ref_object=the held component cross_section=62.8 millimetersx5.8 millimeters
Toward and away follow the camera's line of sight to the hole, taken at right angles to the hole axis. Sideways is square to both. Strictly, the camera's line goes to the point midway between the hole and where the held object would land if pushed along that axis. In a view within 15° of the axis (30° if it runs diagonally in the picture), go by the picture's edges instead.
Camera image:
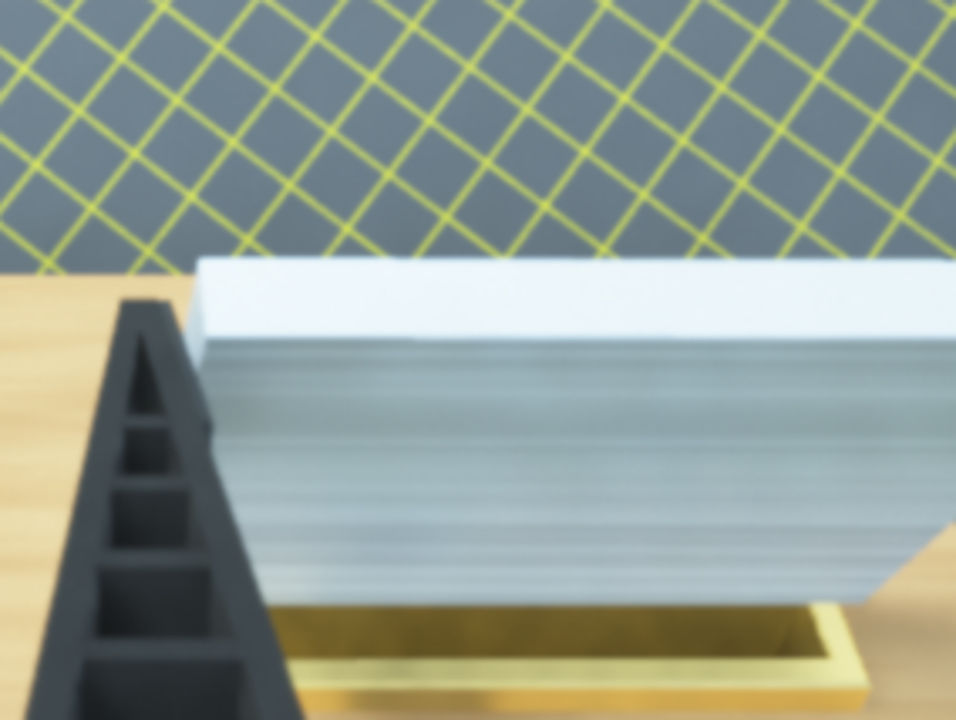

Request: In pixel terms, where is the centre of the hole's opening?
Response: [466, 624]
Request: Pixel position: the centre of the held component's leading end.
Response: [496, 572]
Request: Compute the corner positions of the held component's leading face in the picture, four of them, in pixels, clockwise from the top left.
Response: [138, 539], [843, 541], [860, 605], [142, 603]
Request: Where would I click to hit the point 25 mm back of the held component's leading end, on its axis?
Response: [571, 456]
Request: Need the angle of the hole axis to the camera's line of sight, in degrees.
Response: 37
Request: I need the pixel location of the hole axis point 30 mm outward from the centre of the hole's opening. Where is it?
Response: [528, 409]
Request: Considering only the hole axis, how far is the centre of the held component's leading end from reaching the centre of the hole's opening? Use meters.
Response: 0.0079 m
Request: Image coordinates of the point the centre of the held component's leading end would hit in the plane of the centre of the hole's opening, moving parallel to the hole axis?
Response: [481, 624]
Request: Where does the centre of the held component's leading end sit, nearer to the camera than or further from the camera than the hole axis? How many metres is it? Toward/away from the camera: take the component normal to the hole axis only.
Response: 0.0006 m further
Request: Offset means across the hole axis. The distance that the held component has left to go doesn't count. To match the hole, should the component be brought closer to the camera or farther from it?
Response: Closer
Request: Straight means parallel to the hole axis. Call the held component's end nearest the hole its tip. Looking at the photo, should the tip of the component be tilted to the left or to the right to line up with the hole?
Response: To the right.
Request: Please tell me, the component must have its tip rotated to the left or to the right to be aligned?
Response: To the right.
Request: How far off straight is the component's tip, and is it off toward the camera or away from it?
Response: 14°, away from the camera
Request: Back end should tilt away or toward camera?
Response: away
